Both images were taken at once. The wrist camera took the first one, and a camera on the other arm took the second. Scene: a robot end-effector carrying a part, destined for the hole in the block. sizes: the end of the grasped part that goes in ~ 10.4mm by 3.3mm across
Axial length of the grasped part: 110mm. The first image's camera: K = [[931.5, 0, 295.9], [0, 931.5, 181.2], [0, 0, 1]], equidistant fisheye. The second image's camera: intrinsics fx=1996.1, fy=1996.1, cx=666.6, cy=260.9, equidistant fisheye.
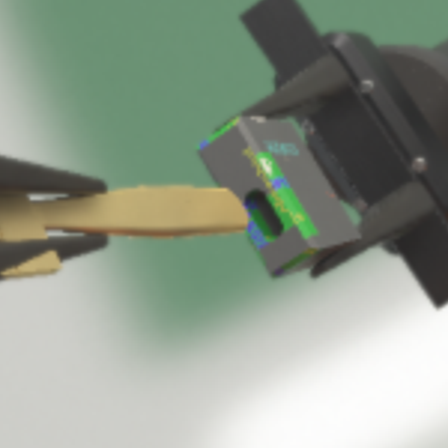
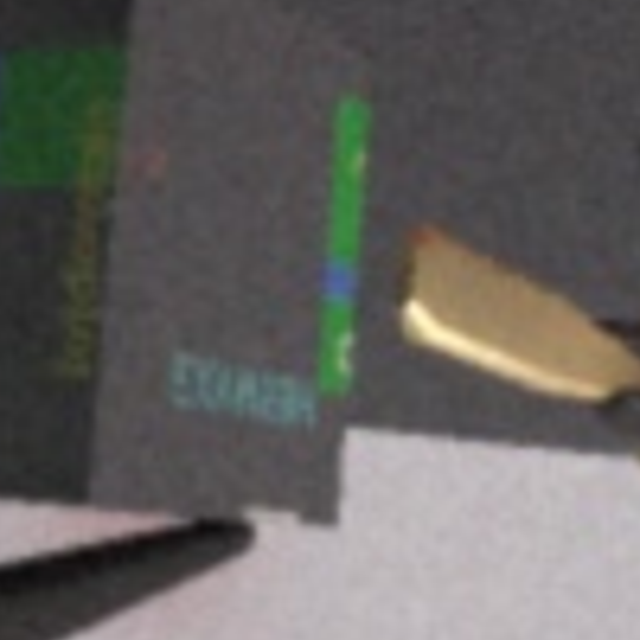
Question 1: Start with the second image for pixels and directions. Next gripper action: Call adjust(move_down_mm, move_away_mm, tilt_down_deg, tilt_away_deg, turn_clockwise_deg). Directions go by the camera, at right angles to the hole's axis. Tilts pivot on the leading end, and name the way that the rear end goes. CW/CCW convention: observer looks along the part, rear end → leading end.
adjust(0.2, 2.4, -2, 1, -1)
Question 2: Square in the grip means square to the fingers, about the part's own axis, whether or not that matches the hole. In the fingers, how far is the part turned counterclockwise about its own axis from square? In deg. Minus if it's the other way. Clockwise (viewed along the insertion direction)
+28.8
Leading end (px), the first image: [240, 210]
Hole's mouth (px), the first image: [263, 214]
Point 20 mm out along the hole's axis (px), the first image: [228, 218]
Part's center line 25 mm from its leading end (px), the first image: [184, 211]
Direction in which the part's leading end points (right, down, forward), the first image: [0.37, 0.02, 0.93]
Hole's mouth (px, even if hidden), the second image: [288, 235]
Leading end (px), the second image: [404, 275]
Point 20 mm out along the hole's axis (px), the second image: [392, 273]
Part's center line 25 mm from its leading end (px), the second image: [507, 323]
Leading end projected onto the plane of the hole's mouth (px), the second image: [313, 242]
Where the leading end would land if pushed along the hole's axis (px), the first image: [270, 206]
